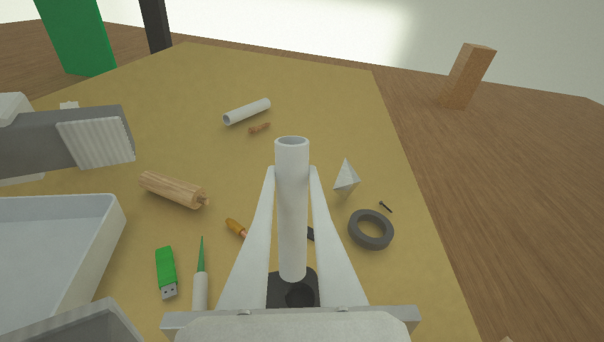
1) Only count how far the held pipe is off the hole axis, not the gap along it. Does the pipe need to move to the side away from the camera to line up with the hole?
No

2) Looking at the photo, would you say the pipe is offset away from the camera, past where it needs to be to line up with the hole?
Yes

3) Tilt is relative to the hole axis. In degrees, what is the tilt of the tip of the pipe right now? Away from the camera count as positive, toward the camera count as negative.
-12°

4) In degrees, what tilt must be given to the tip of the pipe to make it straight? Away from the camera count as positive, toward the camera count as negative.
+12°

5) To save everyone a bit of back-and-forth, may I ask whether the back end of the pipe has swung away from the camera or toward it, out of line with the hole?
Away

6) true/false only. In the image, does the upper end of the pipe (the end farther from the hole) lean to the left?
true

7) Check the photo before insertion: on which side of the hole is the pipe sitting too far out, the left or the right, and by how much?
The left, 10.7 mm
